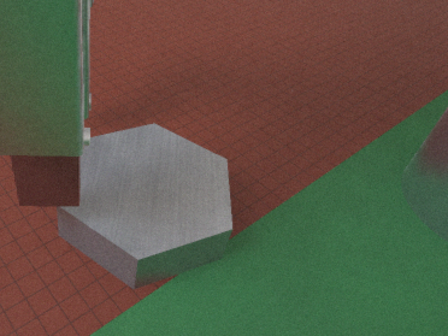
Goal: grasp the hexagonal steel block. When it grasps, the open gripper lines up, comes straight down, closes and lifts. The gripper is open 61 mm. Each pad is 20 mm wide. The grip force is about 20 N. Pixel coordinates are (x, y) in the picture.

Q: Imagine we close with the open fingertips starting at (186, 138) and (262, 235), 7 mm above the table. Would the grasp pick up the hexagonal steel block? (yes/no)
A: no
